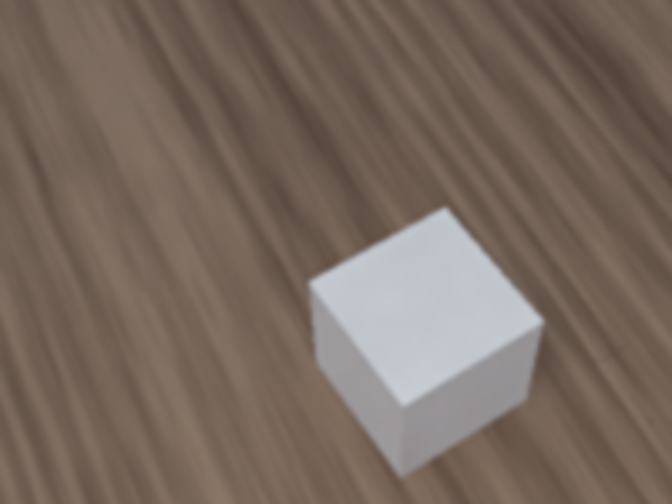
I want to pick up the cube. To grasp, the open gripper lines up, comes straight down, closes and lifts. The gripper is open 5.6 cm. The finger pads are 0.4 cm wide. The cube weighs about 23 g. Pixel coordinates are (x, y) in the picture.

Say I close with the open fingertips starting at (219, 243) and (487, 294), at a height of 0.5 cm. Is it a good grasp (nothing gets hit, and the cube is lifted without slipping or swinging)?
No.
